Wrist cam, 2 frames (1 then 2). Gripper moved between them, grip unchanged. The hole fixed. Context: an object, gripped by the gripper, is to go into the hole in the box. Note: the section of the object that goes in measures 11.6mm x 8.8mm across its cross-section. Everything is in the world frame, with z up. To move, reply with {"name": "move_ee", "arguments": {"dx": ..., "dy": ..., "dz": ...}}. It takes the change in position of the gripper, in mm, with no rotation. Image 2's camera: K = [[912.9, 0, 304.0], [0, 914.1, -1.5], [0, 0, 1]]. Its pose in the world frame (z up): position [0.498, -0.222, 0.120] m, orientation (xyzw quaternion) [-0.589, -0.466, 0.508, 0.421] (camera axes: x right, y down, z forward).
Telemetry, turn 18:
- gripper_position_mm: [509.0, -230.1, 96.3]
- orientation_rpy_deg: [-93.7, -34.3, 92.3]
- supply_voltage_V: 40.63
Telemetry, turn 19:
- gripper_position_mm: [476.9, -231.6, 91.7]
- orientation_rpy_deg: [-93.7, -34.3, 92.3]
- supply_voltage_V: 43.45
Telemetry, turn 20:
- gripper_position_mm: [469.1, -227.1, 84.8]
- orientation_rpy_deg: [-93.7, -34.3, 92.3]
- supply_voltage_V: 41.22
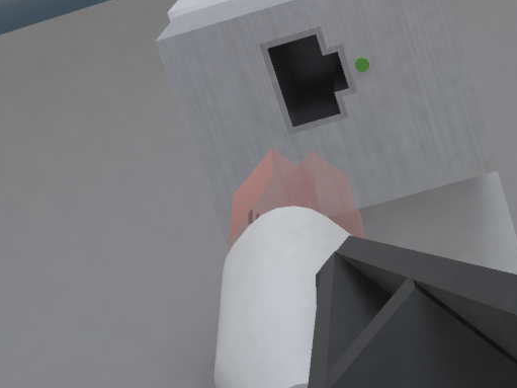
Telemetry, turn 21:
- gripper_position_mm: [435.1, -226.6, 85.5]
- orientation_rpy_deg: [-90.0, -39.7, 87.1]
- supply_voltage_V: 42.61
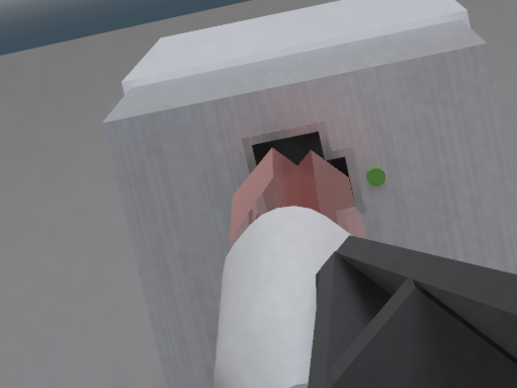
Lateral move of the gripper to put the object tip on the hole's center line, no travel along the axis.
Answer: {"name": "move_ee", "arguments": {"dx": 0.0, "dy": 0.0, "dz": 0.0}}
